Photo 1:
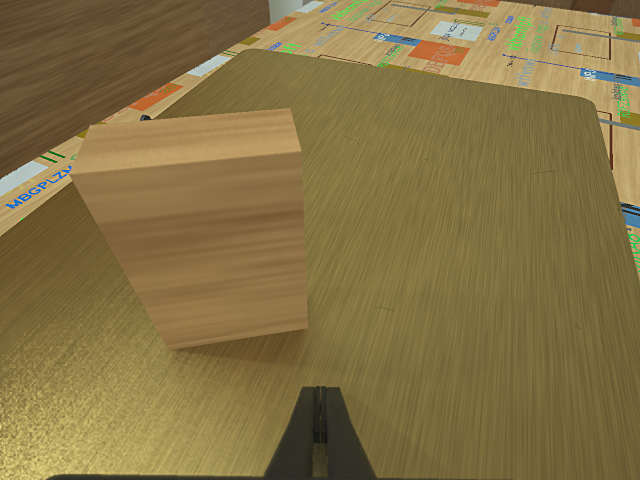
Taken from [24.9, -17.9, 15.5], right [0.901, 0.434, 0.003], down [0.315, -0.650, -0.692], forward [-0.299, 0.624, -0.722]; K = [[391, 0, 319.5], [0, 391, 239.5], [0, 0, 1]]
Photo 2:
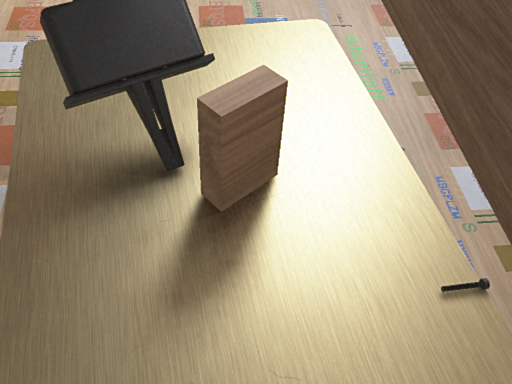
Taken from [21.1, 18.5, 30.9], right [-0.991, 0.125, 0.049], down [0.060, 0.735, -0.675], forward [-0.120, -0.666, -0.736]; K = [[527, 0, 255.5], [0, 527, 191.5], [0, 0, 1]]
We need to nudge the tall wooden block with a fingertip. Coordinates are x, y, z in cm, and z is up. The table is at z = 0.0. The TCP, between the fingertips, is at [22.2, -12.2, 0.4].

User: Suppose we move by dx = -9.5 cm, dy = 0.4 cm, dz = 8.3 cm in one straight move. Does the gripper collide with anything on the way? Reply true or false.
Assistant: true

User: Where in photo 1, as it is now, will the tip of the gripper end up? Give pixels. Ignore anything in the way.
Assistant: [57, 142]

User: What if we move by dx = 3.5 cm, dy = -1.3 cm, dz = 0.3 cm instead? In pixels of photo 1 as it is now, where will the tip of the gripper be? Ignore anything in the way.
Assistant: [396, 467]

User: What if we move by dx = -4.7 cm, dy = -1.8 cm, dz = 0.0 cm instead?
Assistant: [195, 379]
